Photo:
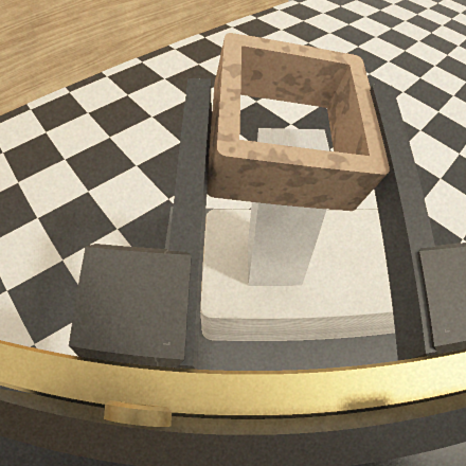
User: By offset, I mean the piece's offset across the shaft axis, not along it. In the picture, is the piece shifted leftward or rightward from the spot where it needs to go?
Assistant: It's shifted leftward.
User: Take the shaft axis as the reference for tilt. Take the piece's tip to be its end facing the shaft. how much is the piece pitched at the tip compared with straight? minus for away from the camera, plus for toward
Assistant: -10°
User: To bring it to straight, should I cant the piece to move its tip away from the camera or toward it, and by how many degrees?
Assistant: Tip toward the camera, 10°
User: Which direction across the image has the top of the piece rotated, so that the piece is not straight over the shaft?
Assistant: Right
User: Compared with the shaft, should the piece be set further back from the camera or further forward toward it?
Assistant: Further back
